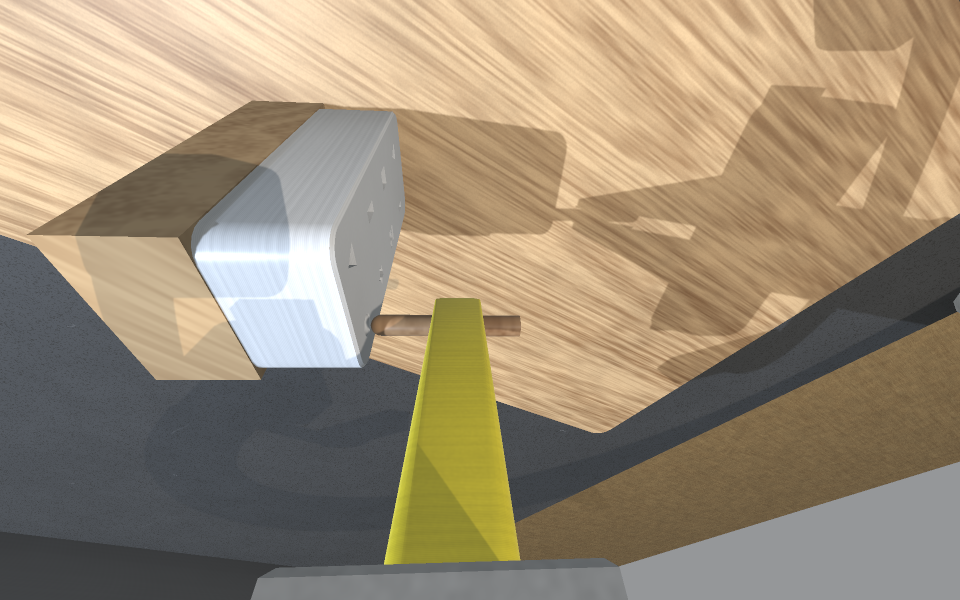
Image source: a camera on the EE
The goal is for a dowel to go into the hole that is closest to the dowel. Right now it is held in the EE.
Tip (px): (371,325)
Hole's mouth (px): (367,324)
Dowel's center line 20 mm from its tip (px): (433,325)
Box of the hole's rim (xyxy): [364, 314, 370, 335]
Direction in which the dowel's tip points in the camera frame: [-1.00, -0.01, -0.05]
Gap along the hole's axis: 1.2 mm
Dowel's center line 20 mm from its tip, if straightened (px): (433,325)
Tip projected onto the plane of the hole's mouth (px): (367,325)
